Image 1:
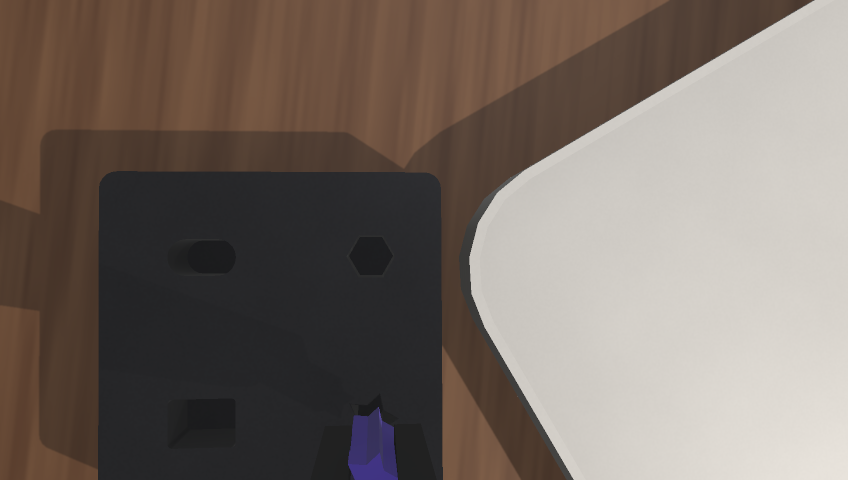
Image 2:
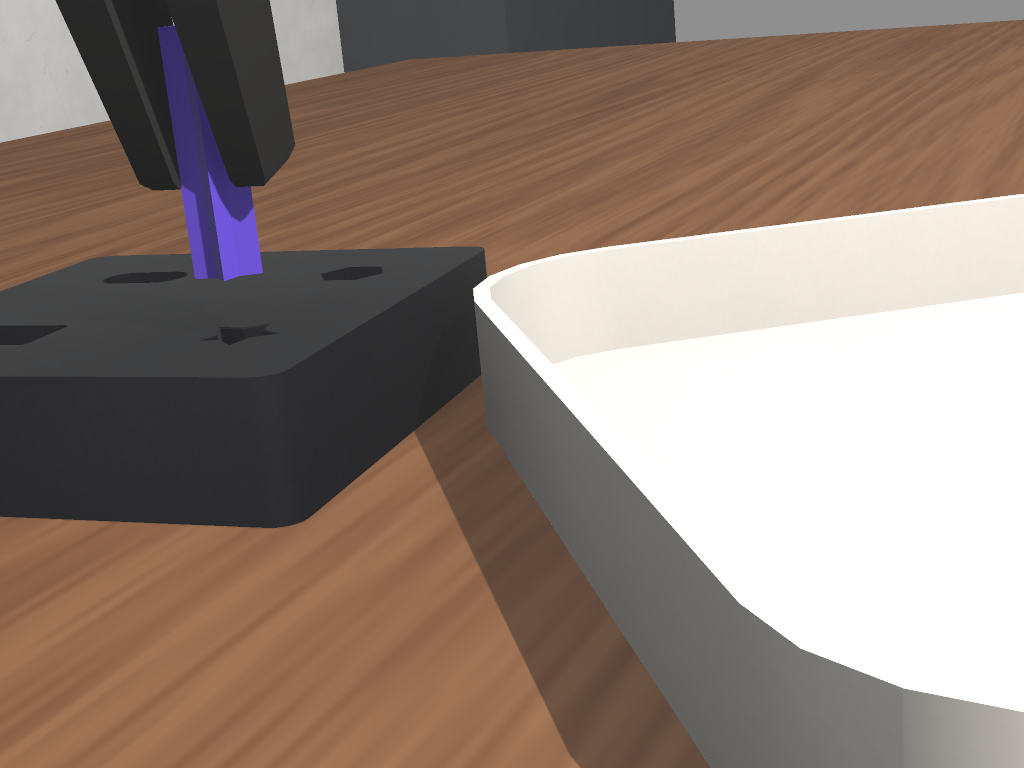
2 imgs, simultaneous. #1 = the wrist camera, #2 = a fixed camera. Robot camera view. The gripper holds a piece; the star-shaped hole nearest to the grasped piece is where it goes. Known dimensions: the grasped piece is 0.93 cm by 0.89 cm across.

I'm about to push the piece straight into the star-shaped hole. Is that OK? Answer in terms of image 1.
Yes. It's lined up and straight, so guide it straight in.
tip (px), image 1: [371, 427]
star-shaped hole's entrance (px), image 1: [371, 419]
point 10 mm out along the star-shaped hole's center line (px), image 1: [371, 430]
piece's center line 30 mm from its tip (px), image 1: [371, 473]
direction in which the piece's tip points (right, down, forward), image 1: [-0.07, 0.02, 1.00]
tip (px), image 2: [231, 273]
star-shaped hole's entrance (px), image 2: [238, 333]
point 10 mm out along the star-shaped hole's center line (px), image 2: [228, 262]
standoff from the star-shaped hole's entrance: 8.4 mm
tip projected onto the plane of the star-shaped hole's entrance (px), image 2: [239, 333]
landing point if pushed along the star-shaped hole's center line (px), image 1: [371, 418]
